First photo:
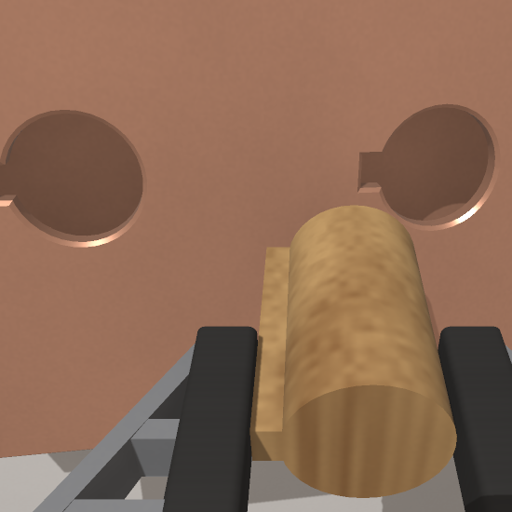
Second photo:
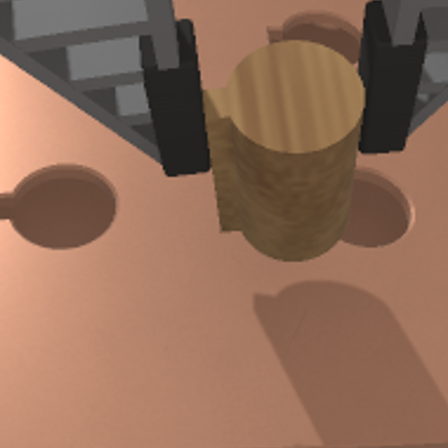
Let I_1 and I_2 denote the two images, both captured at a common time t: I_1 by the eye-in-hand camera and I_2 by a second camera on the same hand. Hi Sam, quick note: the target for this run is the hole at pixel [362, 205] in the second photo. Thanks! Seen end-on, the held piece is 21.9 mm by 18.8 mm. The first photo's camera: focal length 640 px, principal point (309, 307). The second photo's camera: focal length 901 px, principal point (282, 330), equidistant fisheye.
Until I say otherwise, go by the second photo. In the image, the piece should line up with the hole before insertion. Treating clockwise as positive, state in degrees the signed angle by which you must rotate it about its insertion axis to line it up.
+2°
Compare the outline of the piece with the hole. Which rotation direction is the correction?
Clockwise
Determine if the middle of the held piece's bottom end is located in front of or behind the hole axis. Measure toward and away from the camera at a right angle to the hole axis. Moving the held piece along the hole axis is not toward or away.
In front
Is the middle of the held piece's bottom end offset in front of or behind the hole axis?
In front
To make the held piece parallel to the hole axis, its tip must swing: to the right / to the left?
Left
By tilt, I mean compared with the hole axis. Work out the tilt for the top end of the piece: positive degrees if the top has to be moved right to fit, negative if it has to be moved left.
+5°
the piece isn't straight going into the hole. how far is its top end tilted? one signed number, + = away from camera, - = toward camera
-14°
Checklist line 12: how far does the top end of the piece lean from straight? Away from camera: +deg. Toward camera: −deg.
-14°
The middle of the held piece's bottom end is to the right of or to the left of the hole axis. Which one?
Left
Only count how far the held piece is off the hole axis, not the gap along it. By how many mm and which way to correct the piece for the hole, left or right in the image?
11.7 mm right
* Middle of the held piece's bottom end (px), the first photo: (351, 260)
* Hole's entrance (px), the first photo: (439, 170)
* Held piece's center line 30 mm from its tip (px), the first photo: (364, 415)
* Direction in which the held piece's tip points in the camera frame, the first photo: [0.00, -0.63, 0.77]
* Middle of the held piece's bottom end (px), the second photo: (292, 211)
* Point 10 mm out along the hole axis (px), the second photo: (374, 169)
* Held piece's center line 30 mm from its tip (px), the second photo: (294, 112)
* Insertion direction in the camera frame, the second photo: [-0.14, 0.54, 0.83]
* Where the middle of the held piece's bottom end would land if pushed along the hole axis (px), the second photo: (284, 248)
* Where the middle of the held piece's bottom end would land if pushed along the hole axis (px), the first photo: (336, 235)
